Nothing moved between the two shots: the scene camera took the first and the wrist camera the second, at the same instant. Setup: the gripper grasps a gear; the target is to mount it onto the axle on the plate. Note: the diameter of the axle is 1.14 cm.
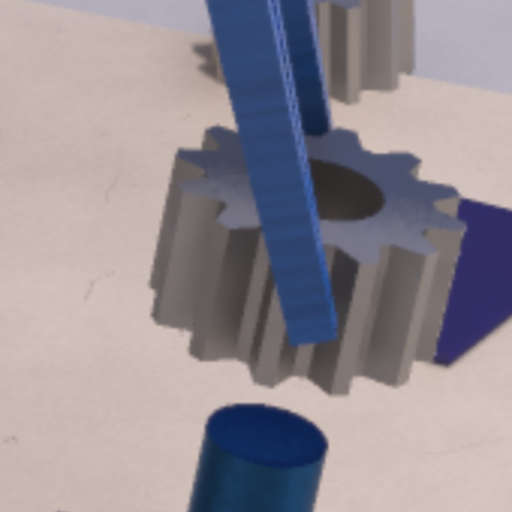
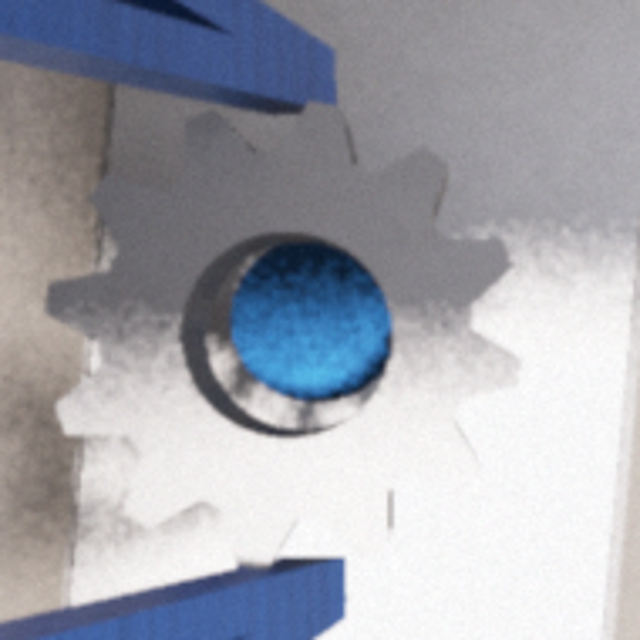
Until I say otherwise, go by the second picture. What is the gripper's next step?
Shift the gear 1 mm toward the top of the picture. Then guide it straight on.
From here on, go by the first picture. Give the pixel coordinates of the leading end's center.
(291, 320)
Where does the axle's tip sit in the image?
(267, 435)
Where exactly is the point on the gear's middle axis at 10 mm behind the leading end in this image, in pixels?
(313, 222)
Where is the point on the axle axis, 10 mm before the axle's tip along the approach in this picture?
(287, 340)
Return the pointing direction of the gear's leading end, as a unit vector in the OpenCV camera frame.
[-0.17, 0.83, 0.53]
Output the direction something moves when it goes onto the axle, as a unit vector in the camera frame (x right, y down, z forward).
[-0.17, 0.83, 0.53]
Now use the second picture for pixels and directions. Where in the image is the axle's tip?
(316, 319)
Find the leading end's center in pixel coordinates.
(303, 335)
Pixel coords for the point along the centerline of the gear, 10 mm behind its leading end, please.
(291, 335)
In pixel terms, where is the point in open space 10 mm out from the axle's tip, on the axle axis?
(307, 318)
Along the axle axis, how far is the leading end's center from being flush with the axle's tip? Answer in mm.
13 mm
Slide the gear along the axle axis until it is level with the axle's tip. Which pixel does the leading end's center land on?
(315, 335)
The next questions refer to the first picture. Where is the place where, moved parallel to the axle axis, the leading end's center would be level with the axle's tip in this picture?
(265, 440)
